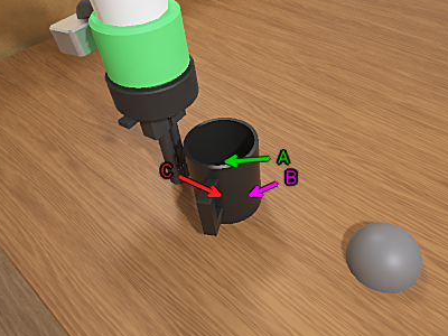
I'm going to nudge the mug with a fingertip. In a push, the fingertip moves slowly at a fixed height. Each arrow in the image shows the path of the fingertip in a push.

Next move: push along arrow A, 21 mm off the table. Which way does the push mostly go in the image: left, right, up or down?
left

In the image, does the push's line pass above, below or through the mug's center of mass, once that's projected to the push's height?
Above it

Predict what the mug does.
It slides, and turns counterclockwise by about 30° (seen from above).
